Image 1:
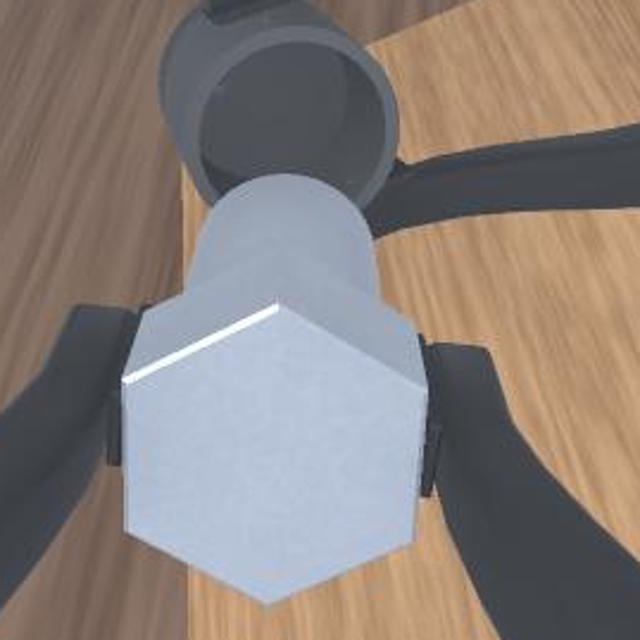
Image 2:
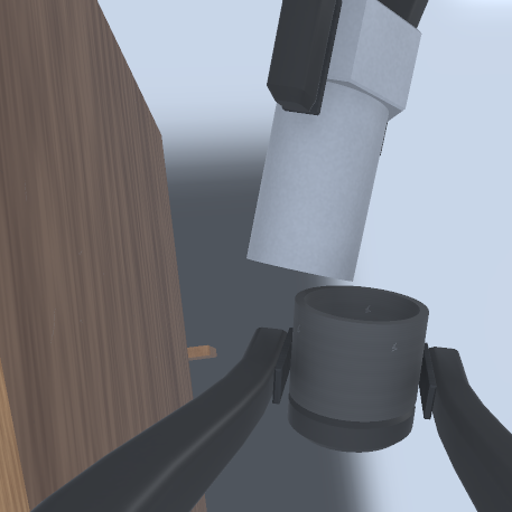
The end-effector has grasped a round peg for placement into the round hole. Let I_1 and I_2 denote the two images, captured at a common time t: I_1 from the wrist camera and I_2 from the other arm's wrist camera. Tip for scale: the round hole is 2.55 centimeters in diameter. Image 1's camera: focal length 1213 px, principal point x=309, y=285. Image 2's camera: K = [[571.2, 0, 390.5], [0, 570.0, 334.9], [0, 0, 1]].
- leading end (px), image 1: x=285, y=260
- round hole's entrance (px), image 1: x=294, y=136
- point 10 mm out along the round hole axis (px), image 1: x=311, y=160
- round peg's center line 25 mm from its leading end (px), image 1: x=280, y=335
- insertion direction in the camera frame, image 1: [-0.23, -0.40, 0.89]
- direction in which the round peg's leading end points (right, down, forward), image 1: [0.00, -0.37, 0.93]
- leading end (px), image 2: x=300, y=269
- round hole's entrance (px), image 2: x=362, y=303
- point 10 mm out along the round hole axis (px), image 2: x=367, y=258
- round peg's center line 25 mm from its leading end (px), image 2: x=323, y=159
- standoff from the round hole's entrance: 4.5 mm
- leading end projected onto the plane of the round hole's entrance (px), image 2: x=299, y=289
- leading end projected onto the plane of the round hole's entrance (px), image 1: x=278, y=247
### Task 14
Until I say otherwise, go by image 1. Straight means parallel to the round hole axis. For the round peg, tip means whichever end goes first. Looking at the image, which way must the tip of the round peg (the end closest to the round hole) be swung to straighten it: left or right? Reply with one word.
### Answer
left
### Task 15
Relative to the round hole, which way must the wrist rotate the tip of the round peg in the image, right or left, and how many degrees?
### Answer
Left, 13 degrees
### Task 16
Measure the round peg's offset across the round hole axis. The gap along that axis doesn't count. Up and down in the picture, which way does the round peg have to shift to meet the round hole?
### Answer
Up
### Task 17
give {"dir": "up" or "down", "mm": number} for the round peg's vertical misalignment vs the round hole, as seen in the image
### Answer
{"dir": "down", "mm": 15.7}
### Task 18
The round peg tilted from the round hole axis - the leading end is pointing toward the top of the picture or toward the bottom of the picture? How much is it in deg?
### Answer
3° down
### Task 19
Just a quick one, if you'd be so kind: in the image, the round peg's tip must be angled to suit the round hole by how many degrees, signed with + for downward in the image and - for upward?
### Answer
-3°
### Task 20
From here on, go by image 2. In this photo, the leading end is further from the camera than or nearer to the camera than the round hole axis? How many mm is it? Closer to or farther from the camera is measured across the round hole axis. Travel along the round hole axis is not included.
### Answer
6.9 mm further
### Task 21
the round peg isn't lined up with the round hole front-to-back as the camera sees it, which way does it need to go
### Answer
forward, toward the camera
